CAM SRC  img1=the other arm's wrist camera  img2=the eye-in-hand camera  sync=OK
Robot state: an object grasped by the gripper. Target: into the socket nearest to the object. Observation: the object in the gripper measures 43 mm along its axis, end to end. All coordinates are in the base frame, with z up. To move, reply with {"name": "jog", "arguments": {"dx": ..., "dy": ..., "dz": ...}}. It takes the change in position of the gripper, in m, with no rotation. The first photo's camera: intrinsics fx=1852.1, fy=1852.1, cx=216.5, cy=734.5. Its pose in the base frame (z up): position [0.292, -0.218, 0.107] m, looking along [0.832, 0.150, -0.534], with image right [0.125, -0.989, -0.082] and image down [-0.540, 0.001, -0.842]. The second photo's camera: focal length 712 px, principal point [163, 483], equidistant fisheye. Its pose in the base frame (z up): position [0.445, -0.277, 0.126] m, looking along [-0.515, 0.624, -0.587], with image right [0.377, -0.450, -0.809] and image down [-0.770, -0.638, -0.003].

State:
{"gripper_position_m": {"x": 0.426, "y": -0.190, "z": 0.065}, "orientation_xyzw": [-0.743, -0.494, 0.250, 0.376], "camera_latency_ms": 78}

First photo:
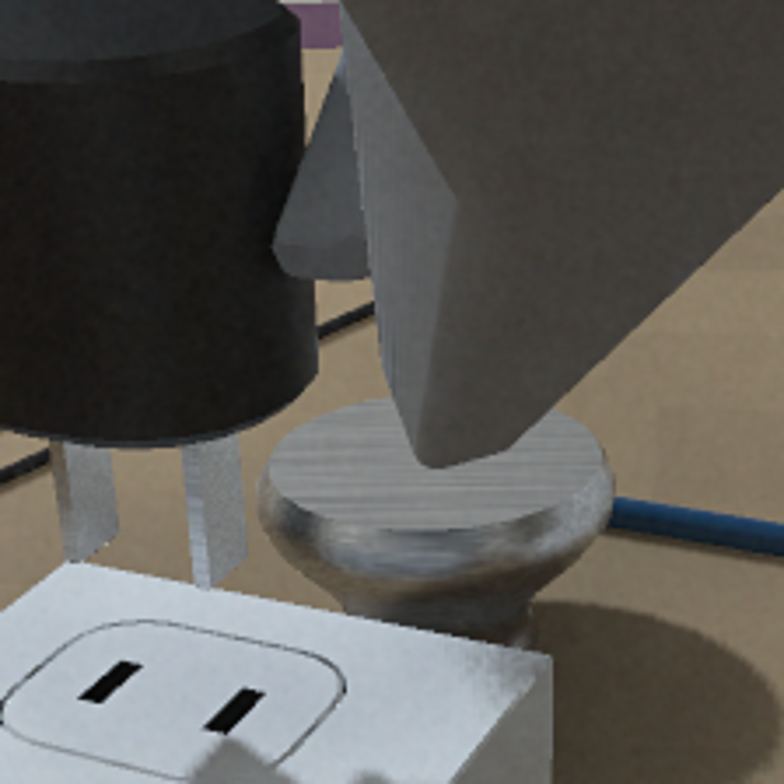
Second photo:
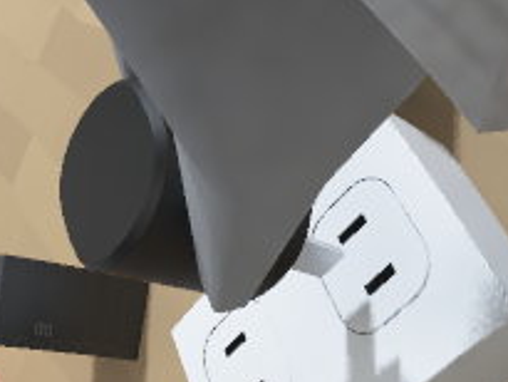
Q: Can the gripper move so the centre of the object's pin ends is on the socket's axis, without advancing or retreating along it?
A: {"name": "jog", "arguments": {"dx": 0.000, "dy": 0.000, "dz": 0.000}}
